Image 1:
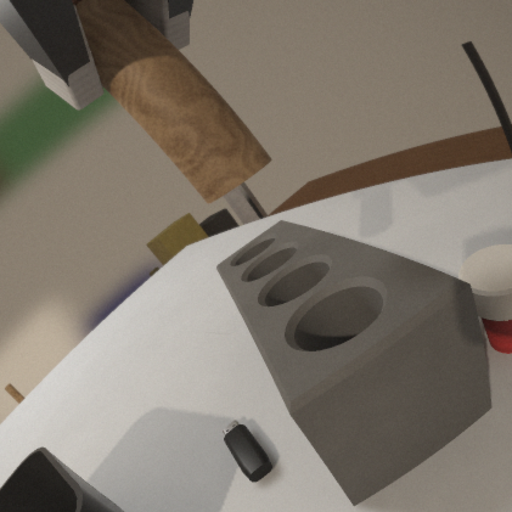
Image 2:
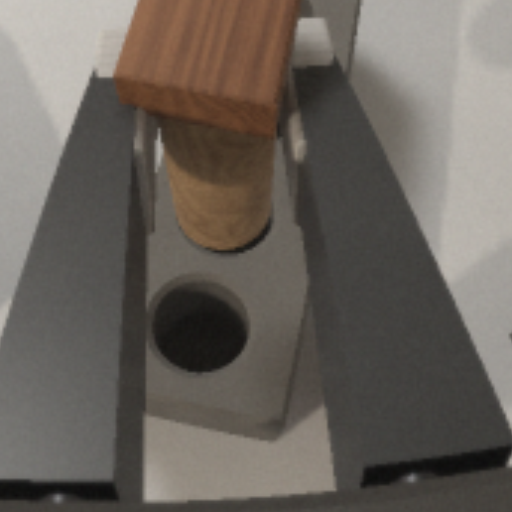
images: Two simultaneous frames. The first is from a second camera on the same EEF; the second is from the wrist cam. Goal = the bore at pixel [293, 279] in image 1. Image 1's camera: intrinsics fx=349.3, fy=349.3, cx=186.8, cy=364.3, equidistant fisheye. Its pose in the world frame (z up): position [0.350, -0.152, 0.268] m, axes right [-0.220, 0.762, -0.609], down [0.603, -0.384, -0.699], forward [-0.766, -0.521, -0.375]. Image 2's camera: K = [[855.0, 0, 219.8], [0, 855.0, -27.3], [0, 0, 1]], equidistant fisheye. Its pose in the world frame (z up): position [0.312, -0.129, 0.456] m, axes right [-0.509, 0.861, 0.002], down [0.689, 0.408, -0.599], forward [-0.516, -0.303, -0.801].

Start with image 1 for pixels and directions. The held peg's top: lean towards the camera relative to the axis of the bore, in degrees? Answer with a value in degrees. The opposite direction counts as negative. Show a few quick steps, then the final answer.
Tip at [239, 180]
50 mm back along its center line: [129, 57]
If it were straight, that would be at [132, 56]
The difference has a component of 1.5 px towards the camera
At about 1.24 px/mm, that's 1.5 / 1.24 = 1.2 mm
Its top leans asin(1.2 / 50) = 1° that way, so its tip points away from the camera
Final answer: 1

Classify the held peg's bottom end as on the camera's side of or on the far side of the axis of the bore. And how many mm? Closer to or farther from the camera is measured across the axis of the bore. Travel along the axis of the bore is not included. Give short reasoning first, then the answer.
Image 1: tip at [239, 180], bore at [293, 279]
Image 2: tip at [222, 204], bore at [228, 208]
Let g be the gap along the axis, d the offset away from image 1's camera, and s the offset to the right in image 1
s ≈ 3.4 mm
In image 1 it looks 32.3 mm out along the axis: 0.93 g + 0.36 d - 0.01 s = 32.3
In image 2 it looks 1.0 mm out along the axis: 0.36 g + 0.88 d - 0.31 s = 1.0
Solving: g = 40.2 mm, d = -14.1 mm
Final answer: Camera's side, 14.1 mm

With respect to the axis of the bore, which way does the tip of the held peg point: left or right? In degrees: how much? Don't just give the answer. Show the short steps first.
Tip at [239, 180]
50 mm back along its center line: [129, 57]
If it were straight, that would be at [132, 56]
The difference has a component of 2.9 px left
At about 3.43 px/mm, that's 2.9 / 3.43 = 0.8 mm
Its top leans asin(0.8 / 50) = 1° that way, so its tip points right
Final answer: Right, 1°

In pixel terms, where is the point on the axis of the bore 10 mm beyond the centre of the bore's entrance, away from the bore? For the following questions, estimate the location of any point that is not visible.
[279, 256]

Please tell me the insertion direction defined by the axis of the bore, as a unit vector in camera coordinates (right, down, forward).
[0.61, 0.70, 0.38]

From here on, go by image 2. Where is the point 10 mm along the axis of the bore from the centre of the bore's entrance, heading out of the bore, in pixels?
[228, 196]

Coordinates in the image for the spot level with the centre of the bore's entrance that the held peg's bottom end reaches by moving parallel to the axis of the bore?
[222, 254]

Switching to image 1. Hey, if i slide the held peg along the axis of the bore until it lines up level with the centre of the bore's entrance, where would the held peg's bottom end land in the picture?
[310, 287]
